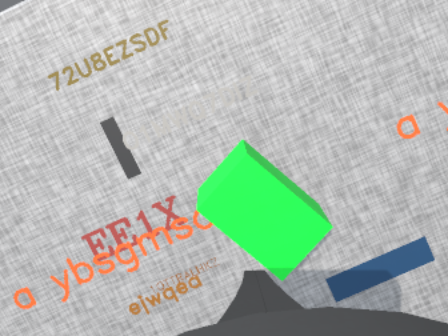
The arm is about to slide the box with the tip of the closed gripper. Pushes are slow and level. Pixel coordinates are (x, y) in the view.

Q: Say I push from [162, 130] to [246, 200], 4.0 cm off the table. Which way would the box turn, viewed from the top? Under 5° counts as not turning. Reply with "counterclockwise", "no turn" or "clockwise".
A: no turn
